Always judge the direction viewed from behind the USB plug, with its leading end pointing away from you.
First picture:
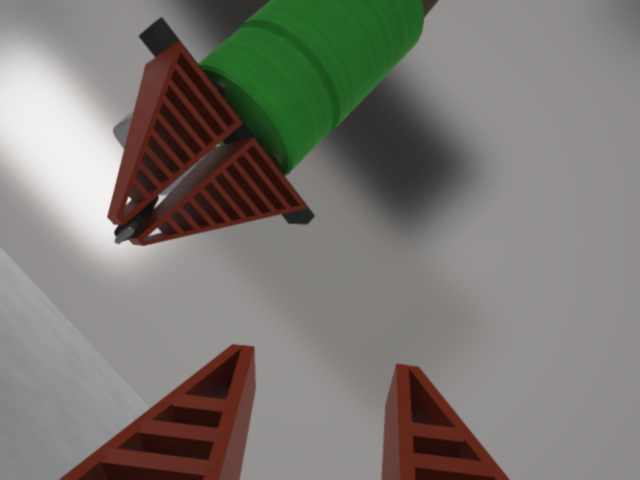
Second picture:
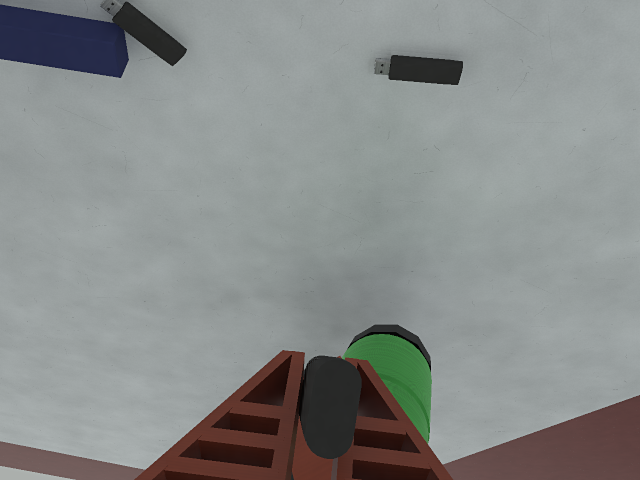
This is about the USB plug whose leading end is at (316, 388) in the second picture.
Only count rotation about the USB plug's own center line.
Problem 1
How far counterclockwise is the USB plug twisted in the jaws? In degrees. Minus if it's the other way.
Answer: -3.2
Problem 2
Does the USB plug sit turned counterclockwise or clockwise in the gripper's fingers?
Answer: Clockwise
